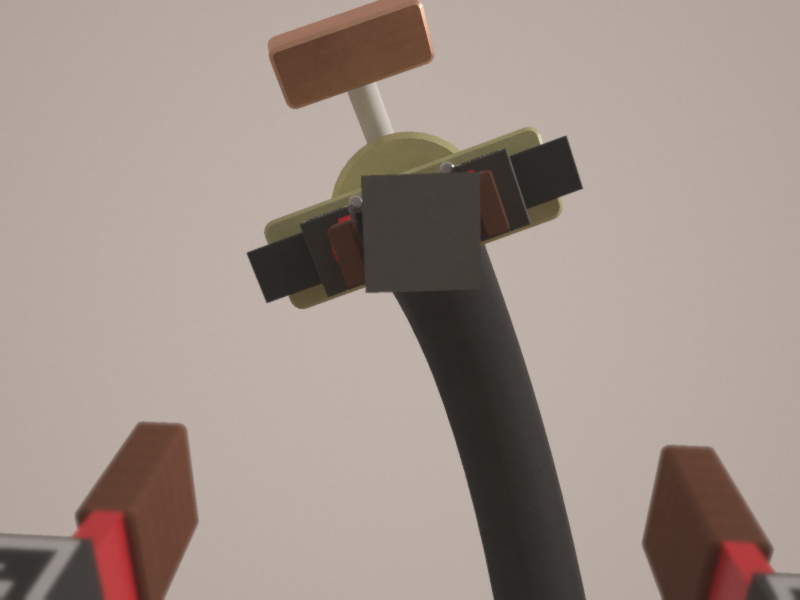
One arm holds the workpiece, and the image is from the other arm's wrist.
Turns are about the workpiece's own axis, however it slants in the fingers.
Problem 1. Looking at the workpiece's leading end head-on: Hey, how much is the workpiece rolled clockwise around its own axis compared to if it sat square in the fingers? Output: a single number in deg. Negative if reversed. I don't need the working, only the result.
18
